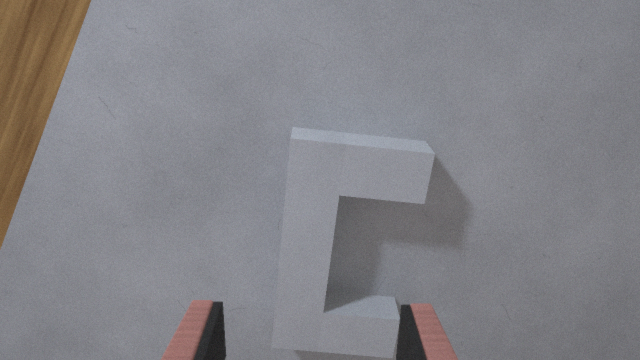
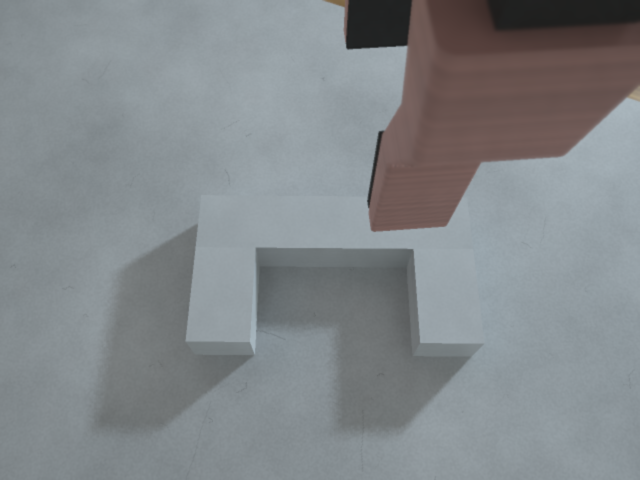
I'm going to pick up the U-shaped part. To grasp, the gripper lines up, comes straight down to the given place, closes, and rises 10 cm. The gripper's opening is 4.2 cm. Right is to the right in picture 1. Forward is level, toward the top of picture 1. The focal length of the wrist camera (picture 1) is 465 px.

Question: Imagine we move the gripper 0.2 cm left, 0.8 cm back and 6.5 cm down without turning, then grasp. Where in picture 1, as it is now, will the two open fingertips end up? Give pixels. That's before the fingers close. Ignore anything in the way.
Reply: (254, 233) and (364, 234)

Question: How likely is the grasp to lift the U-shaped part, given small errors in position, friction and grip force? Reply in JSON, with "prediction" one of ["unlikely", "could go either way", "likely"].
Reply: {"prediction": "likely"}
